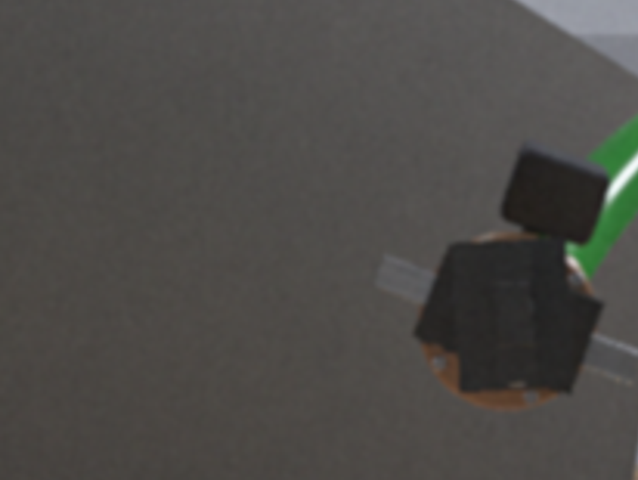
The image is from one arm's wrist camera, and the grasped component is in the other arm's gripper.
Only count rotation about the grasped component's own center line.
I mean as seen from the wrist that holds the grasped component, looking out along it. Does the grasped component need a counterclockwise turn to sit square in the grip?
Yes
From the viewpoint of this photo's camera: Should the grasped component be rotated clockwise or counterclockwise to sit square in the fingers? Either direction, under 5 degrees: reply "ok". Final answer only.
Clockwise
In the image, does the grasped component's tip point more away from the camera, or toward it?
Toward
